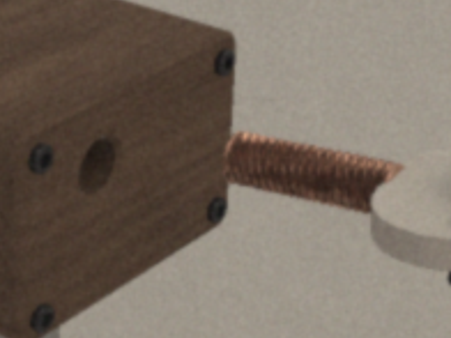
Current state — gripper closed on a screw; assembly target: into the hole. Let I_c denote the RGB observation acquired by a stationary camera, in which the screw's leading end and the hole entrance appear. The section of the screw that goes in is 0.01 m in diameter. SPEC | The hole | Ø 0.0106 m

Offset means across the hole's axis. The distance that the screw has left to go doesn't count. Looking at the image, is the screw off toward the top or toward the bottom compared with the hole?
It's off toward the top of the image.
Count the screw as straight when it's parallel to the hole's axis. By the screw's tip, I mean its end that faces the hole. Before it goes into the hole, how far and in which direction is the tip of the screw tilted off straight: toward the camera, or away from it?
3° toward the camera
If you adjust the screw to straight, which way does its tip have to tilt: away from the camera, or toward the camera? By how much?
Away from the camera, 3 degrees
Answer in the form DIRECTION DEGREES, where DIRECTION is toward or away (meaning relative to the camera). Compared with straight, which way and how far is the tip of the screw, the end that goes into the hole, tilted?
toward 3
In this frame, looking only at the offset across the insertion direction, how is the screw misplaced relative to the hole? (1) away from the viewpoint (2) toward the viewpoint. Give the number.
1
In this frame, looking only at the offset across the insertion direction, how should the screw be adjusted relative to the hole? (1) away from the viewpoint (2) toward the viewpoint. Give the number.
2
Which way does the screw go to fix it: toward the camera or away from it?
Toward the camera, 15 mm.
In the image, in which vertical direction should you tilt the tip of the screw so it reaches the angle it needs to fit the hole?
Up
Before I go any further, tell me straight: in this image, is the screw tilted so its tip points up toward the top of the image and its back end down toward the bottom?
No
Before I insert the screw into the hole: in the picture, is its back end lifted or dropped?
Lifted
